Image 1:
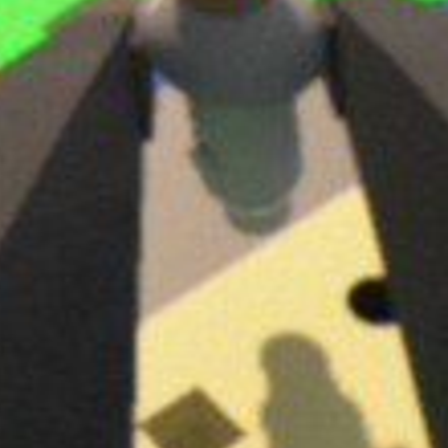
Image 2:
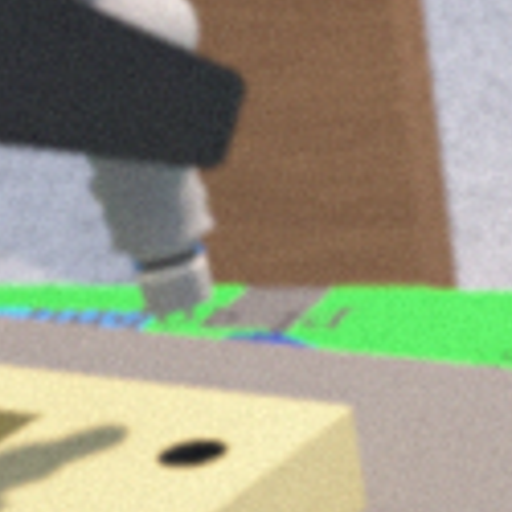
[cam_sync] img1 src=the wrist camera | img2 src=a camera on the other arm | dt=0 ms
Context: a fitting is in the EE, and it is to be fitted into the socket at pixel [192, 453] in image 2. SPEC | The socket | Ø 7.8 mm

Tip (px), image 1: (258, 210)
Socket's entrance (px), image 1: (378, 301)
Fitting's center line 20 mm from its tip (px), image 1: (239, 88)
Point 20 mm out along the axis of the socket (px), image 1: (394, 183)
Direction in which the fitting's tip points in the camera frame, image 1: [0.10, 0.69, 0.72]
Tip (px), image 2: (179, 305)
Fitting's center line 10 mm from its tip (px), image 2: (156, 215)
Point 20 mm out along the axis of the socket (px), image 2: (160, 271)
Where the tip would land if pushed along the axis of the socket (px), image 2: (196, 400)
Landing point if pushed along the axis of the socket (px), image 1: (256, 273)

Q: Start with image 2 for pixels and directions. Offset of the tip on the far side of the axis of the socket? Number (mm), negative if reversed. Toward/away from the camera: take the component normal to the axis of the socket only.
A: 14

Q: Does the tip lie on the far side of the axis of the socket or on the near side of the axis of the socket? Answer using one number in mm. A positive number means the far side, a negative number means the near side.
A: 14

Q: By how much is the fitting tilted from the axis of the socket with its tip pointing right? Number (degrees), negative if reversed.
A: 5

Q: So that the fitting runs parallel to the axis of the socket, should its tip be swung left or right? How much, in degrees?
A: Left, 5°

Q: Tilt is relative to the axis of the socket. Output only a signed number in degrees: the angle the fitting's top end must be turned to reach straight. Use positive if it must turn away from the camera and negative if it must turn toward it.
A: -6

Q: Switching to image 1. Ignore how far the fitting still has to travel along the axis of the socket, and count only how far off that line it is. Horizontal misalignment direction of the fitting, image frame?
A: left
